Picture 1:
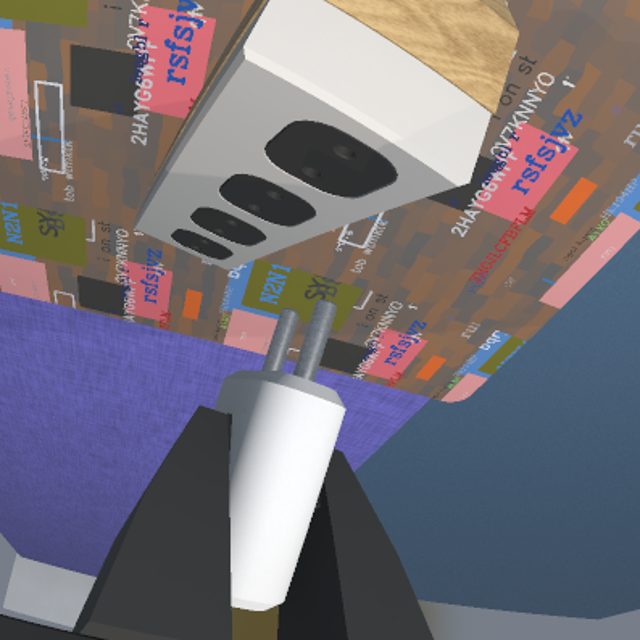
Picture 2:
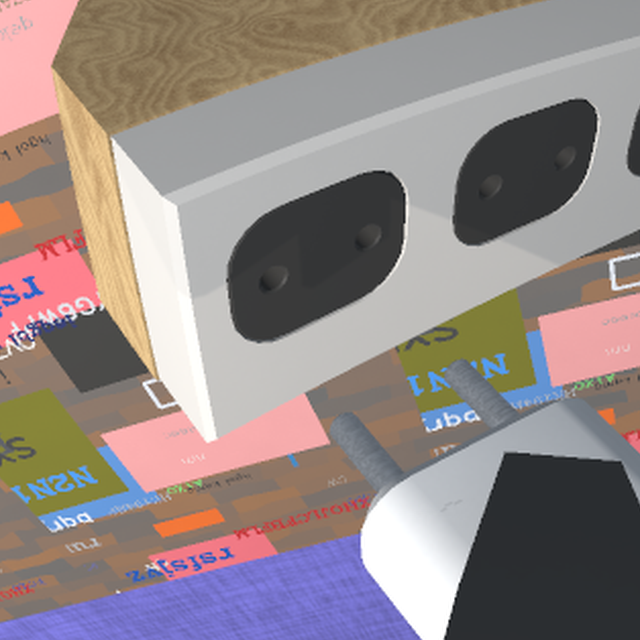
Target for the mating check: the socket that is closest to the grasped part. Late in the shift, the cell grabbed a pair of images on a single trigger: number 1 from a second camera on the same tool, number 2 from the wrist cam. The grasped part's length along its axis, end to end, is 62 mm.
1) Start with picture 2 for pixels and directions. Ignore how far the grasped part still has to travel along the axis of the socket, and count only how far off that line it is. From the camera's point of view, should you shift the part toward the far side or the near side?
The far side
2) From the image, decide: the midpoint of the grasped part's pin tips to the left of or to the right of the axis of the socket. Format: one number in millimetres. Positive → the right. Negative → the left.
-6.1
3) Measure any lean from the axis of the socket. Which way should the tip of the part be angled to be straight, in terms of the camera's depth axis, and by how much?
Toward the camera, 4°
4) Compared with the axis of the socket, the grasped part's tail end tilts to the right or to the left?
Left
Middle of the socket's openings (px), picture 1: (327, 163)
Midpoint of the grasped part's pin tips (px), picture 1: (307, 306)
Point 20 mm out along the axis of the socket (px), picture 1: (297, 234)
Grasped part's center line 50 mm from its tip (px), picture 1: (236, 529)
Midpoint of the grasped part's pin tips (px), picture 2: (399, 394)
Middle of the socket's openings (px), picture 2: (321, 257)
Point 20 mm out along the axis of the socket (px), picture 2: (388, 325)
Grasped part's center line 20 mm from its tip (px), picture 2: (482, 487)
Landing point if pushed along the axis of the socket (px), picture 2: (268, 256)
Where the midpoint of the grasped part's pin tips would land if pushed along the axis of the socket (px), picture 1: (365, 163)
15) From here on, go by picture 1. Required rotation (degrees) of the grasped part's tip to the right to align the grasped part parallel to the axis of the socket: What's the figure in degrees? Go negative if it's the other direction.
3
